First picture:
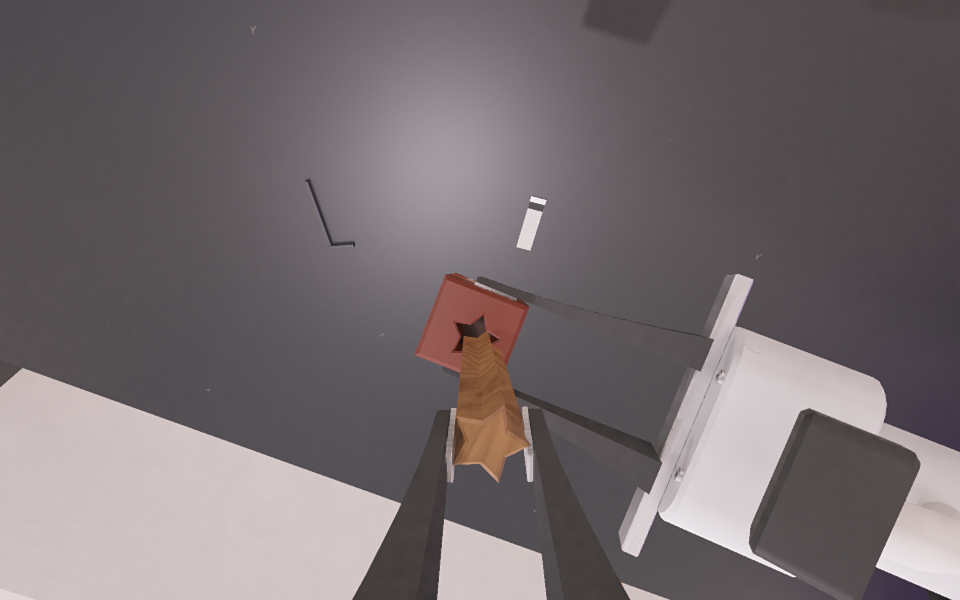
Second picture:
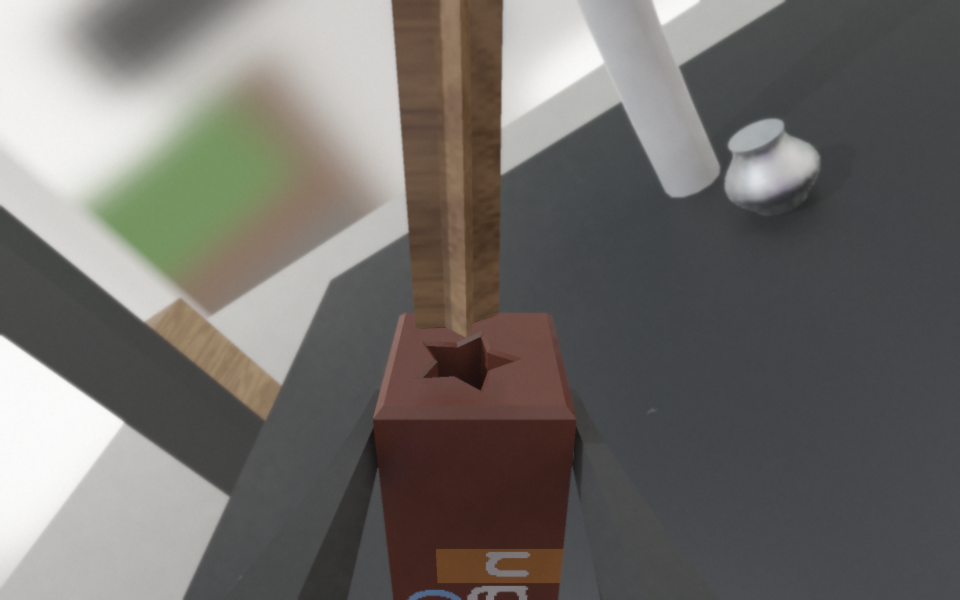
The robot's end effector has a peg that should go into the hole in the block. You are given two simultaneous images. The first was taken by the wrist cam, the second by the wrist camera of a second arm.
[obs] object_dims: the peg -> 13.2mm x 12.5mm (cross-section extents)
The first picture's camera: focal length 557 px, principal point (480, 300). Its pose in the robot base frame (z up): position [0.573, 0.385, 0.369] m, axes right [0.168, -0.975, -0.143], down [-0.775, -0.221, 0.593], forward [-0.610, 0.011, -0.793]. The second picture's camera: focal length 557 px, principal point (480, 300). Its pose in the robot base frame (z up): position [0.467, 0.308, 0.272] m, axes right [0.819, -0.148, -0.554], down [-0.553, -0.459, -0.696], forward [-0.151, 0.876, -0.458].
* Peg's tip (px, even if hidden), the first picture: (480, 349)
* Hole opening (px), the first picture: (474, 338)
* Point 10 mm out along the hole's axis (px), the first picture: (473, 341)
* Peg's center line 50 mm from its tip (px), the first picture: (483, 383)
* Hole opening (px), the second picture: (465, 358)
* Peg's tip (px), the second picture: (454, 317)
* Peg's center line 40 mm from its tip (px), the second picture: (445, 34)
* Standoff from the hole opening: 1.0 cm
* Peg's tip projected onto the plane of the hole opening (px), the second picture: (455, 368)
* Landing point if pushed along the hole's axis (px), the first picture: (480, 345)

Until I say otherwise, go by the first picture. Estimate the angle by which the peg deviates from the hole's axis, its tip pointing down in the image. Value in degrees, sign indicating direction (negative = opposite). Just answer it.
-1

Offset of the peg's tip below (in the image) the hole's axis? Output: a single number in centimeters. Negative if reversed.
0.2

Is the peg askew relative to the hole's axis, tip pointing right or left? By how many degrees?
Left, 2 deg
